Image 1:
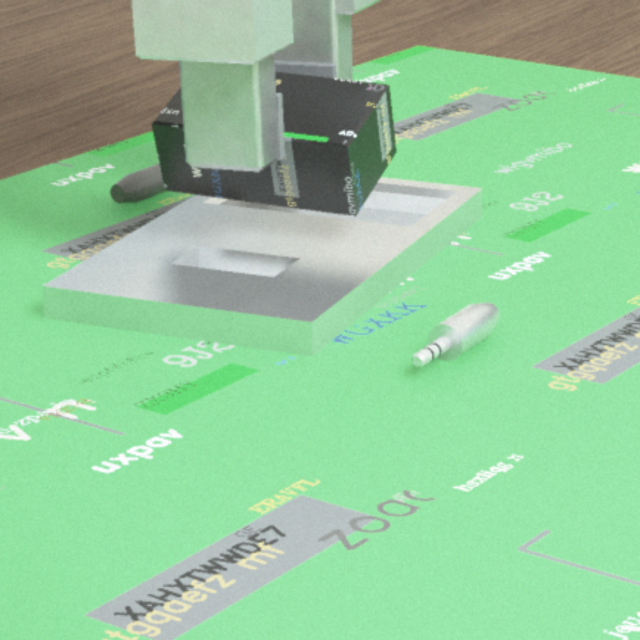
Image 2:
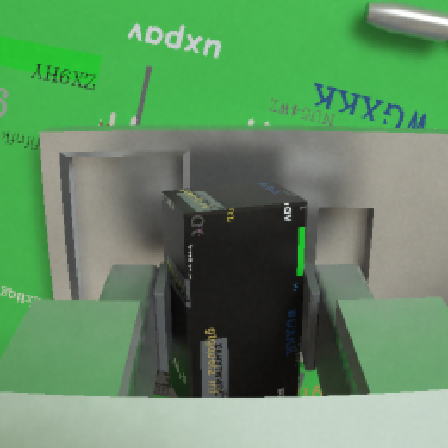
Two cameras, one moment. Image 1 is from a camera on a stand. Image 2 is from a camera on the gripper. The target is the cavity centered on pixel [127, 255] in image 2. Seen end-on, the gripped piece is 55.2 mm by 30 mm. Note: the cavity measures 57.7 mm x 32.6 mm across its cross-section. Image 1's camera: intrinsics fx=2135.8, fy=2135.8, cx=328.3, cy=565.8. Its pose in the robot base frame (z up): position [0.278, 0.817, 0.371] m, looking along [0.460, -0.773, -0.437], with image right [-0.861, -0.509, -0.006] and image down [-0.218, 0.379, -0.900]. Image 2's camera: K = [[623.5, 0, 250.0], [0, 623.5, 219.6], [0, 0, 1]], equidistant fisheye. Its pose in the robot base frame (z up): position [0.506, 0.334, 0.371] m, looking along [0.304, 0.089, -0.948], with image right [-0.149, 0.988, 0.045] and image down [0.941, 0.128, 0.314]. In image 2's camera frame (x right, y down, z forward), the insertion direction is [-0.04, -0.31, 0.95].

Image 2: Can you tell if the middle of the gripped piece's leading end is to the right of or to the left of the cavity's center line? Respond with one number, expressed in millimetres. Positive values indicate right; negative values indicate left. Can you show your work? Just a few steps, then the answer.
Leading end at (218, 284), cavity at (127, 255)
Gap along the axis ≈ 13.1 mm
Pushed straight in, it lands at (218, 266)
Its miss has a component of 91.4 px right
Scale that way ≈ 3.46 px/mm
Offset = 91.4 / 3.46 = 26.4 mm
=> +26.4
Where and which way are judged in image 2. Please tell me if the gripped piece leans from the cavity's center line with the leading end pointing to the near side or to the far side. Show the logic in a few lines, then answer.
Leading end at (218, 284)
20 mm back along its center line: (245, 315)
If it were straight, that would be at (218, 318)
The difference has a component of 6.2 px to the near side
At about 3.7 px/mm, that's 6.2 / 3.7 = 1.7 mm
Its tail end leans asin(1.7 / 20) = 5° that way, so its leading end points to the far side
=> Far side
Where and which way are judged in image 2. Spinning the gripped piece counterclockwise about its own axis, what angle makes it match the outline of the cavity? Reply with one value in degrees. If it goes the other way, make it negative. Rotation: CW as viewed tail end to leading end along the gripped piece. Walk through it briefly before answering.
Across its leading end, its midline runs from (167, 291) to (267, 277)
Matched to the cavity, that would run from (167, 291) to (267, 277)
So it's rolled about 0°
=> 0
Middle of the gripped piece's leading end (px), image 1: (281, 173)
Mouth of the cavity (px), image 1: (330, 196)
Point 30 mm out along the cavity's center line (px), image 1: (330, 89)
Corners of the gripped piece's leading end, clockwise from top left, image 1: (211, 133), (393, 155), (355, 216), (168, 191)
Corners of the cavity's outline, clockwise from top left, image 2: (66, 158), (181, 157), (186, 343), (82, 341)
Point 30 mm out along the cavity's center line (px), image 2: (111, 300)
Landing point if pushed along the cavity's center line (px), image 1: (281, 221)
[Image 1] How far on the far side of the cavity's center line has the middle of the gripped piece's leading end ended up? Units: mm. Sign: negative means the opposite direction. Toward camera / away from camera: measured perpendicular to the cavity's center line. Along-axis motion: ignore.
-22.8
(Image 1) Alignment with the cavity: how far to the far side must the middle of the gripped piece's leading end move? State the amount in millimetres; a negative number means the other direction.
+22.8
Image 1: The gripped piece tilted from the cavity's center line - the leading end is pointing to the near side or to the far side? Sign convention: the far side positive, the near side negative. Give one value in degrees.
+18
